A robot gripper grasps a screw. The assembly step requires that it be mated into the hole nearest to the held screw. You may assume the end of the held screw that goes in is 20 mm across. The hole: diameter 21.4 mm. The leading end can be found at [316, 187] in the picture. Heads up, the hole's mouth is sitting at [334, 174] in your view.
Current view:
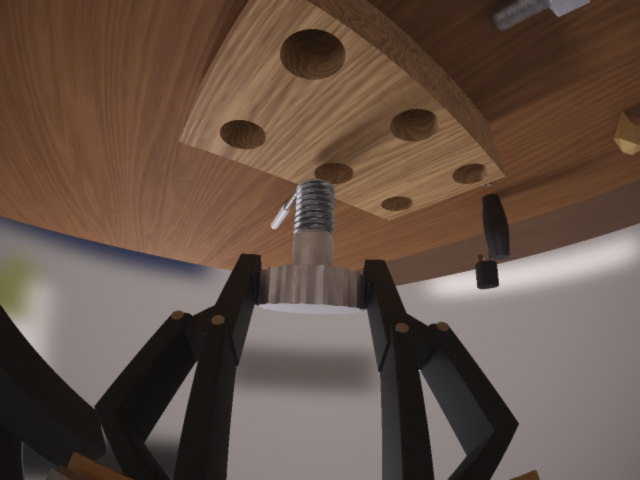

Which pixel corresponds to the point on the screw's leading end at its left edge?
[298, 187]
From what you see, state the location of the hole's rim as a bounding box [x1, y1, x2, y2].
[314, 162, 354, 184]
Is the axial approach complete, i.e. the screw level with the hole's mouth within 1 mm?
No
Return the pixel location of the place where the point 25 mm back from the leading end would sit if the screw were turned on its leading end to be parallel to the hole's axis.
[314, 233]
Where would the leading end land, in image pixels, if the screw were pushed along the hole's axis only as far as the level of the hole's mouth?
[316, 173]
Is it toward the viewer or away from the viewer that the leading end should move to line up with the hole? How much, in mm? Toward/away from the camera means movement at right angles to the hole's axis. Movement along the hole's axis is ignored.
Away, 0.4 mm
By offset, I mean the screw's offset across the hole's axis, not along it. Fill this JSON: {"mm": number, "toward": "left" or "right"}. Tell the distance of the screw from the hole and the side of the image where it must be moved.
{"mm": 9.2, "toward": "right"}
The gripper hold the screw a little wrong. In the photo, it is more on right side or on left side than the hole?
Left side
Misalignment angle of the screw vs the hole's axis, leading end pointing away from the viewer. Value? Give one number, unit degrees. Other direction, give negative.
0
